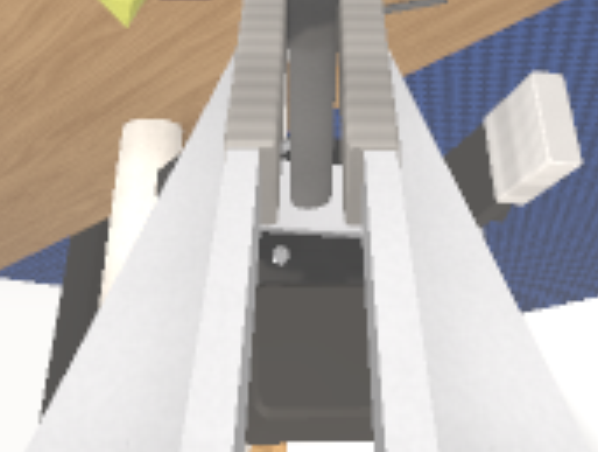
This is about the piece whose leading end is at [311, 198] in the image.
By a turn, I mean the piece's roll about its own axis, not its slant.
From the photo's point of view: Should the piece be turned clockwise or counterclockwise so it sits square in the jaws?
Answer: Clockwise
